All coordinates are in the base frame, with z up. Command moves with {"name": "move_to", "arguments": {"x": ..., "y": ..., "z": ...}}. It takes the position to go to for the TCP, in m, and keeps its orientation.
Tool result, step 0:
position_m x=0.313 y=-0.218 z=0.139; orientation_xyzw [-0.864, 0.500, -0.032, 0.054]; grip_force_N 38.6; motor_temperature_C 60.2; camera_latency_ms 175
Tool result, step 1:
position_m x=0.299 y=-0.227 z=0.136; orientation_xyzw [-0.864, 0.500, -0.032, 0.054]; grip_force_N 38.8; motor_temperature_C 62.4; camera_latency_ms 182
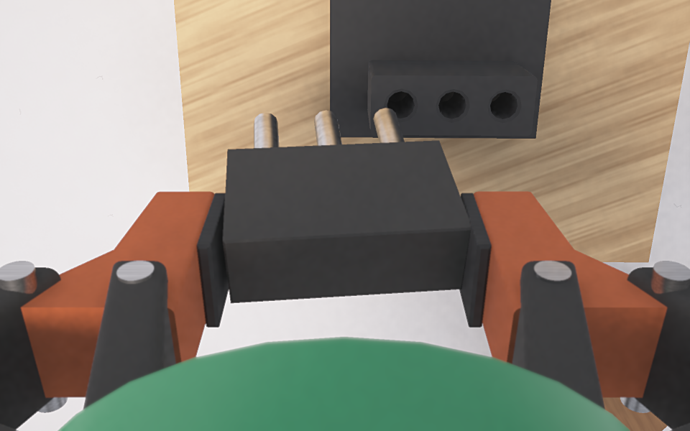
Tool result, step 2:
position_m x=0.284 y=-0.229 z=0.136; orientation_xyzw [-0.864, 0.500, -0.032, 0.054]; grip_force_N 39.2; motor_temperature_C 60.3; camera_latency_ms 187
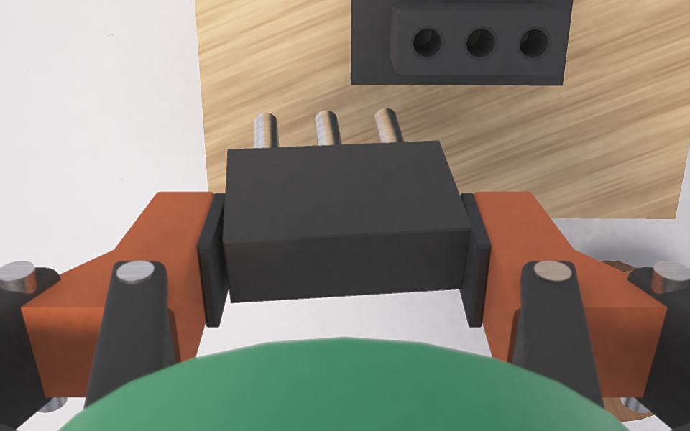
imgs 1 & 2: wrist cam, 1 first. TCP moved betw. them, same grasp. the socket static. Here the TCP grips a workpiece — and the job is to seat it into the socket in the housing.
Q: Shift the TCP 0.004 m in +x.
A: {"name": "move_to", "arguments": {"x": 0.288, "y": -0.229, "z": 0.136}}

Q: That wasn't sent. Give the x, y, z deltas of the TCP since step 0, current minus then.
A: x=-0.029 y=-0.011 z=-0.003
